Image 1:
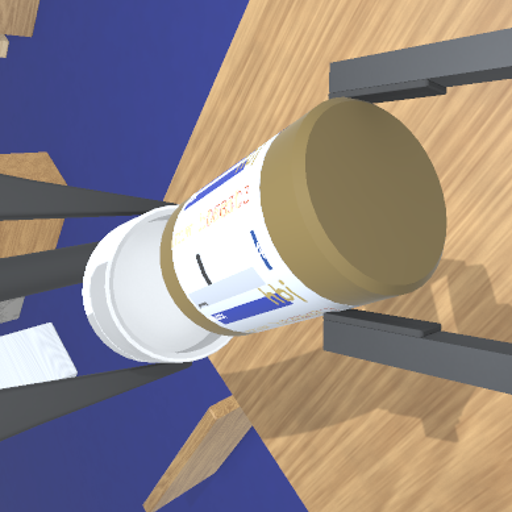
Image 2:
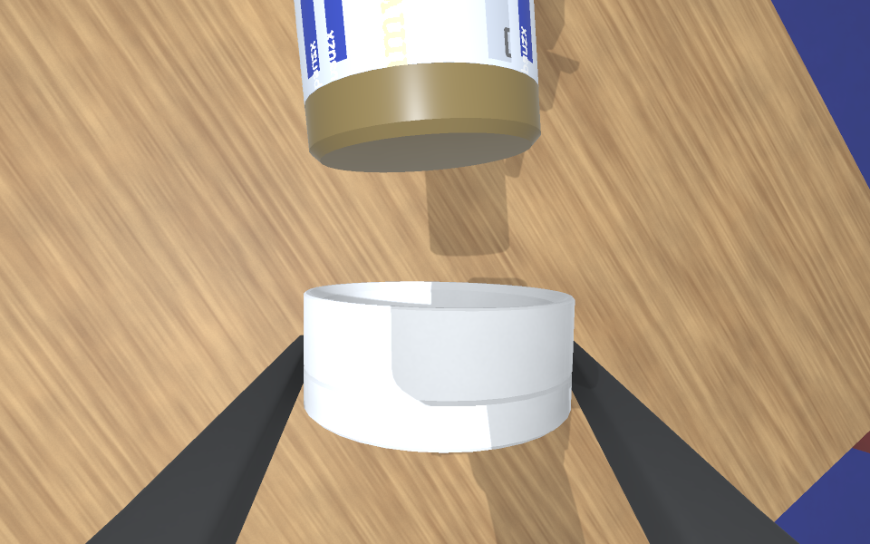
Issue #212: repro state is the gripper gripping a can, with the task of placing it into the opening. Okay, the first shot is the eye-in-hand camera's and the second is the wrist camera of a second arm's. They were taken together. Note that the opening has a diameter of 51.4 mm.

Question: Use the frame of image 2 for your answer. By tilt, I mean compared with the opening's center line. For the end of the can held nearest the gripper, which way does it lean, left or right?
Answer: left
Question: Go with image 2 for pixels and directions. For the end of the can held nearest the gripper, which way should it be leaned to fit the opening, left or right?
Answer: right
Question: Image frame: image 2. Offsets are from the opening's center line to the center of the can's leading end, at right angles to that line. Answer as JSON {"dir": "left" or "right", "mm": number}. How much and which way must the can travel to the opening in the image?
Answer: {"dir": "right", "mm": 3}
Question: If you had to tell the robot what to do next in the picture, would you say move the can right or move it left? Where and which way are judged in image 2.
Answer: I'd say move it right.
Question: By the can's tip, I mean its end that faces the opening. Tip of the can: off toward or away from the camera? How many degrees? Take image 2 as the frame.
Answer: Away, 1.7°
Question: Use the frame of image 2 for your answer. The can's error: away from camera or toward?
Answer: Away from the camera.
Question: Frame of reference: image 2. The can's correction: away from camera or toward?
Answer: Toward the camera.
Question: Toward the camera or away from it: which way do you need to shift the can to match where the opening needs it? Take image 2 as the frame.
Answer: Toward
